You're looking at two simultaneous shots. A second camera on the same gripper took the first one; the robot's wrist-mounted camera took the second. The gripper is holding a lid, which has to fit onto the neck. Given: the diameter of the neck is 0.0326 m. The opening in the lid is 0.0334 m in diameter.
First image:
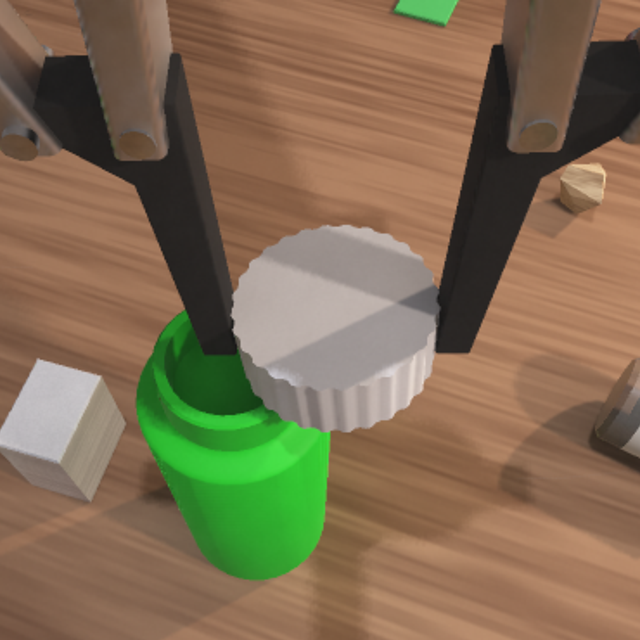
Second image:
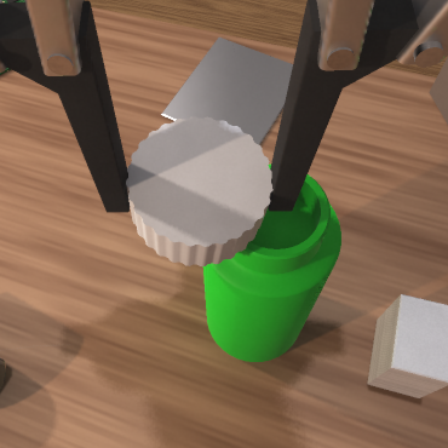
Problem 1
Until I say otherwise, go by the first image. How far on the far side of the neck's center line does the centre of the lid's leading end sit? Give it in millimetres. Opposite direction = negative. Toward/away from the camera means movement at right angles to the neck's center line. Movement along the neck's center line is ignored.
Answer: -2

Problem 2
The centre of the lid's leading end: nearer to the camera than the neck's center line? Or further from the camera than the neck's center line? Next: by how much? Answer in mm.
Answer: 2 mm nearer

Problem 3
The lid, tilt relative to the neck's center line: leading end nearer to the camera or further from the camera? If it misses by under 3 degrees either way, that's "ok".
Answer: Nearer

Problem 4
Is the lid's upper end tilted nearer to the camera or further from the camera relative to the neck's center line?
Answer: Further
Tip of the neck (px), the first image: [227, 358]
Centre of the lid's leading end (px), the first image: [337, 348]
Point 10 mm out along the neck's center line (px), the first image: [222, 333]
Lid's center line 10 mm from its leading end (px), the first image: [335, 319]
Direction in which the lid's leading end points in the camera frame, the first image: [0.09, 0.50, 0.86]
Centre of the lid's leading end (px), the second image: [197, 203]
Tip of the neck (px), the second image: [274, 208]
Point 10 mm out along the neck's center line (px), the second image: [278, 190]
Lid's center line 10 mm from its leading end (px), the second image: [198, 187]
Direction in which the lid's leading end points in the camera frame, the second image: [0.00, 0.35, 0.94]
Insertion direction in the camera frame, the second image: [0.08, 0.42, 0.91]
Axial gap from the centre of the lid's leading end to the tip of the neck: 4 mm
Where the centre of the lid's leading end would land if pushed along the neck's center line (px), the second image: [197, 210]
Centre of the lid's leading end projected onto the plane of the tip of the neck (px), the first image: [337, 359]
